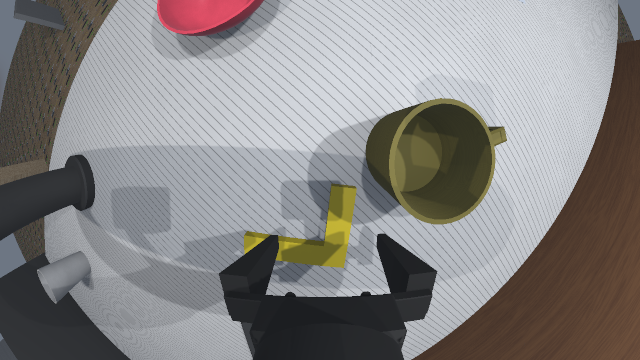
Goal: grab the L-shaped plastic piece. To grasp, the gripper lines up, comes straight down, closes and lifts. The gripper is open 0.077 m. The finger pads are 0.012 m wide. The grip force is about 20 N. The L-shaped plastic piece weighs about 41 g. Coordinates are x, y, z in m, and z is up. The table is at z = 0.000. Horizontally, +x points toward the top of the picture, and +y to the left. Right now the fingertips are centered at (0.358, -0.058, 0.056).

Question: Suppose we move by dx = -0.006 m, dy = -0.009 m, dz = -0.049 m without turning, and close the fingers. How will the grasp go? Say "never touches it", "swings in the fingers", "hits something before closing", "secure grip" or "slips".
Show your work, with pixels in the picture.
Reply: Open fingertips: (297, 225) and (375, 223)
Their height above the table: 0.007 m
Way in: clear.
The fingers overlap it by 0.005 m from their tips.
Width at the pads: 0.024 m
Once gripped, the pads press on it about 5° from head-on.
Weight: about 41 g
Center of mass: (310, 238), 0.033 m horizontally from the middle of where it's gripped
The pads can hold that.
Answer: secure grip

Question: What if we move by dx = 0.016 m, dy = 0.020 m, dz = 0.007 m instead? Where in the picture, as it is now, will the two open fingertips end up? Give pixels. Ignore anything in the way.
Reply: (249, 224) and (353, 225)

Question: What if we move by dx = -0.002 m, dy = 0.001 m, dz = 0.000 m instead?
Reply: (277, 243) and (375, 242)

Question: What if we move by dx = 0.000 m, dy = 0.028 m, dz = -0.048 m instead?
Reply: (260, 218) and (338, 218)

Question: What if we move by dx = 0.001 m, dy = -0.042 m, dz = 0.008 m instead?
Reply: (332, 246) and (429, 240)
